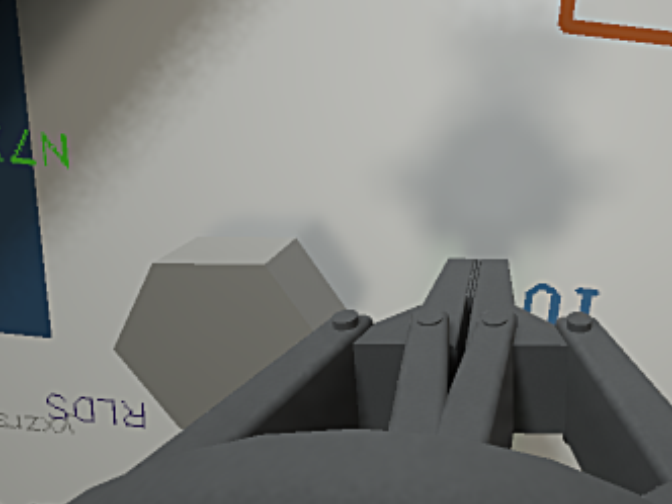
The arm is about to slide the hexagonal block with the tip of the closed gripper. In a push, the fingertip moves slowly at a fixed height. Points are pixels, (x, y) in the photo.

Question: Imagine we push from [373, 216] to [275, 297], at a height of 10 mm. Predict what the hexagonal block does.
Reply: It slides along with almost no turn.

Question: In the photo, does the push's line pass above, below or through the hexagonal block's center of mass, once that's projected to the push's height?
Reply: Through it

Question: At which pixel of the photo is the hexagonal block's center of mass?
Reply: [239, 331]
